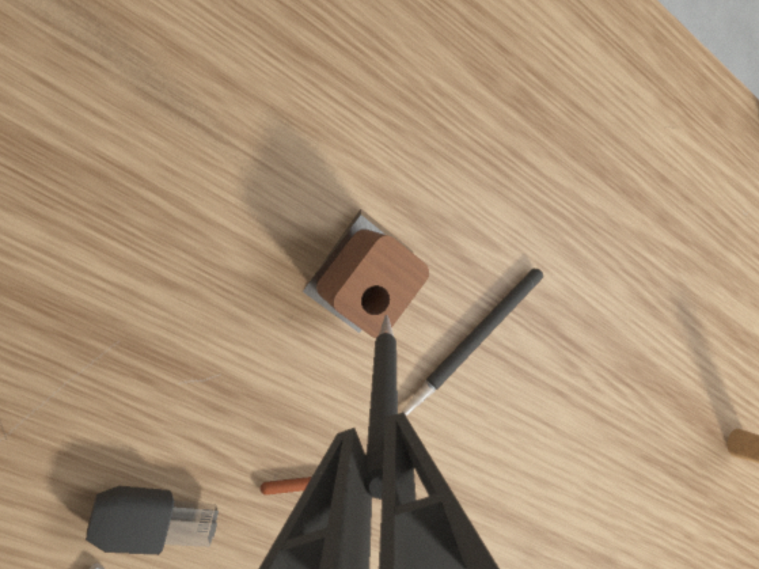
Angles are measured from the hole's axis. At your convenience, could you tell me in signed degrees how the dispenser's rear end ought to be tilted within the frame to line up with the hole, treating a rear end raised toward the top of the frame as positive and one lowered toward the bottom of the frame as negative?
+6°

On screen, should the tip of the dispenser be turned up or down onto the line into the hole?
down

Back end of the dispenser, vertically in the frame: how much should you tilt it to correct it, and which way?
6°, up

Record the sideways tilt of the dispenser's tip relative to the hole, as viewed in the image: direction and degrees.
Right, 18°

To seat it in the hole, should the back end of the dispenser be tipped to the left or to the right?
right

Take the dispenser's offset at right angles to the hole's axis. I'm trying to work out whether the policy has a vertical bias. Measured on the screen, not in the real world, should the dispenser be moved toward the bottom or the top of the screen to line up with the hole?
Top
